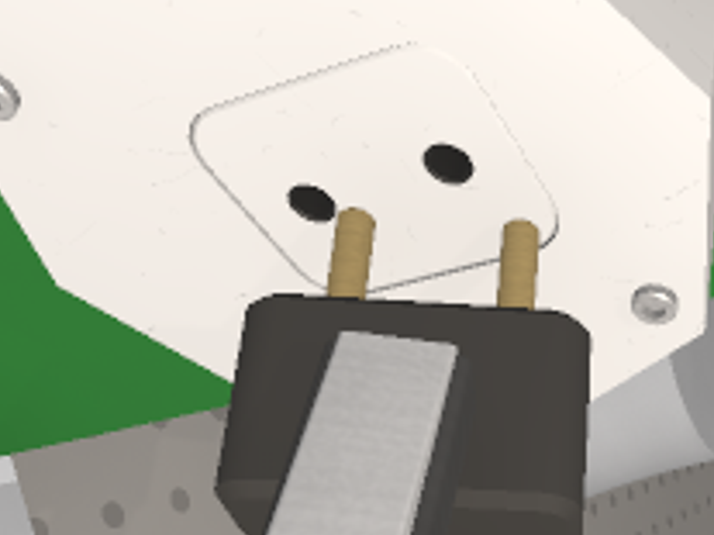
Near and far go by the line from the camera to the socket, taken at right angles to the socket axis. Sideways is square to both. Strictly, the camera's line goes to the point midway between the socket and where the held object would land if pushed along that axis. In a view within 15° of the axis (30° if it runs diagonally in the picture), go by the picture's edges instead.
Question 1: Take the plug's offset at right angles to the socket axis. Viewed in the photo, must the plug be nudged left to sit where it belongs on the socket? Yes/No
Yes
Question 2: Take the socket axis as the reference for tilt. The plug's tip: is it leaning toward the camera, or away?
toward
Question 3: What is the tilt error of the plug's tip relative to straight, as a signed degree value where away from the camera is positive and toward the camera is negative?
-9°
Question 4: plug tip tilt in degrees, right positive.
-8
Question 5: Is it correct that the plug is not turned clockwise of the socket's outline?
No
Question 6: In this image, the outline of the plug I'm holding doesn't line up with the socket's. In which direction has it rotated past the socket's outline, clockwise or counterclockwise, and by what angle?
Clockwise, 27°.
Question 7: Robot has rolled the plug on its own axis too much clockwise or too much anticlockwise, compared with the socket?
clockwise
